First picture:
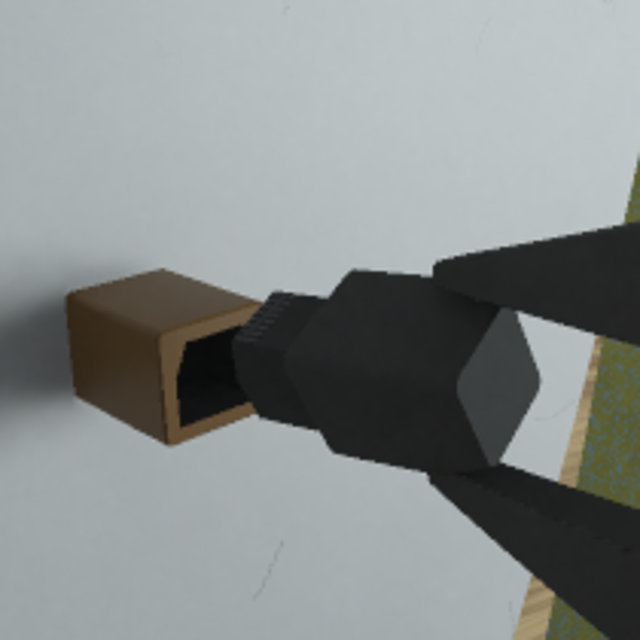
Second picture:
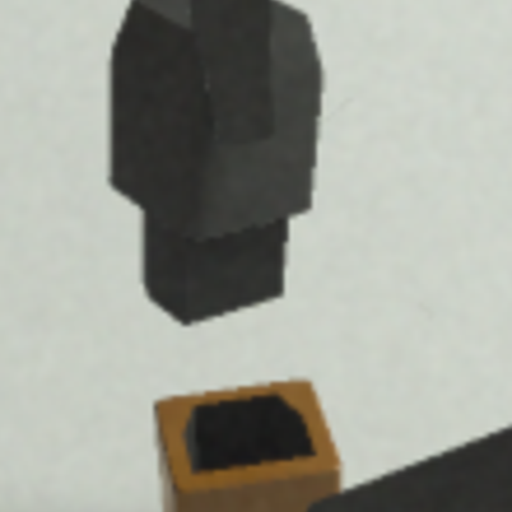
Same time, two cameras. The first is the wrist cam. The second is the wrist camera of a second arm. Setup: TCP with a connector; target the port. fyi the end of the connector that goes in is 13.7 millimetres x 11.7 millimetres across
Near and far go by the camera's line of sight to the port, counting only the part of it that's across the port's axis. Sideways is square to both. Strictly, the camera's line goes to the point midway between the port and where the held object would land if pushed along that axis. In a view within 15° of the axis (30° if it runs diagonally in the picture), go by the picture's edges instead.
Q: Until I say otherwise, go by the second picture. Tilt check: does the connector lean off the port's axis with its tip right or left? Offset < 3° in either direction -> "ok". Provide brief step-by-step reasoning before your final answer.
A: Tip at (204, 291)
10 mm back along its center line: (208, 211)
If it were straight, that would be at (199, 216)
The difference has a component of 8.8 px right
At about 9.05 px/mm, that's 8.8 / 9.05 = 1.0 mm
Its tail end leans asin(1.0 / 10) = 6° that way, so its tip points left
Final answer: left

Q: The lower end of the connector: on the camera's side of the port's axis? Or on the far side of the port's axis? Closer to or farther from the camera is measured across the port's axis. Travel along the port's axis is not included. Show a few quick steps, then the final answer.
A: The second picture: tip at (204, 291), port at (245, 431)
The first picture: tip at (269, 349), port at (217, 373)
Let g be the gap along the axis, d the offset away from the second picture's camera, and s the offset to the right in the second picture
s ≈ -4.0 mm
In the second picture it looks 16.2 mm out along the axis: 0.77 g + 0.64 d + 0.01 s = 16.2
In the first picture it looks -5.5 mm across the axis (down is positive): -0.9 d - 0.43 s = -5.5
Solving: g = 14.4 mm, d = 8.0 mm
Final answer: far side

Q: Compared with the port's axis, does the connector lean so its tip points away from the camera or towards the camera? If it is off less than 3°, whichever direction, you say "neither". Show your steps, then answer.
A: Tip at (204, 291)
10 mm back along its center line: (208, 211)
If it were straight, that would be at (199, 216)
The difference has a component of 4.9 px away from the camera
At about 4.79 px/mm, that's 4.9 / 4.79 = 1.0 mm
Its tail end leans asin(1.0 / 10) = 6° that way, so its tip points towards the camera
Final answer: towards

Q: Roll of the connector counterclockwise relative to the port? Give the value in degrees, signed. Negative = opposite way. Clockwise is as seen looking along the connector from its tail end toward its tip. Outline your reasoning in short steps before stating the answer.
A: Across its tip, its midline runs from (154, 305) to (251, 277)
Matched to the port, that would run from (144, 293) to (262, 289)
So it's rolled about 26° counterclockwise
Final answer: 26

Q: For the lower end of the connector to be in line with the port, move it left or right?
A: right
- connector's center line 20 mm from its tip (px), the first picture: (399, 370)
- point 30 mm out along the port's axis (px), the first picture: (377, 437)
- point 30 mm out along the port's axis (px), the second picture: (236, 209)
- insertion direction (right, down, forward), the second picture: [0.01, 0.78, 0.62]
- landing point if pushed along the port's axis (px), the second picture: (209, 390)
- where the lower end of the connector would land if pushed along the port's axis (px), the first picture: (197, 322)

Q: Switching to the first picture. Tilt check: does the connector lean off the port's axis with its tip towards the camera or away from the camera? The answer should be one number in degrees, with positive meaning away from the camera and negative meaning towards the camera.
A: -3

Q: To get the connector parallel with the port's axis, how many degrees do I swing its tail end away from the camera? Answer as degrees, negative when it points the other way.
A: -3
